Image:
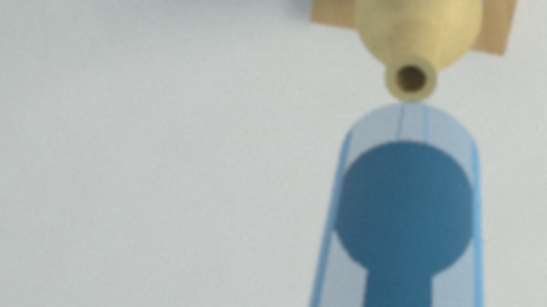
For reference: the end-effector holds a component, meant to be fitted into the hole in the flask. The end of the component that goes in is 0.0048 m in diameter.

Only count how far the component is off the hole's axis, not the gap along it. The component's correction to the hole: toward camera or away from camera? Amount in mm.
Toward camera, 1 mm.

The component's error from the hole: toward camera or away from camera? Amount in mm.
Away from camera, 1 mm.

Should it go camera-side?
Yes.

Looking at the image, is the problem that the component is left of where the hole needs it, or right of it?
It's right of it.

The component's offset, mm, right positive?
1 mm
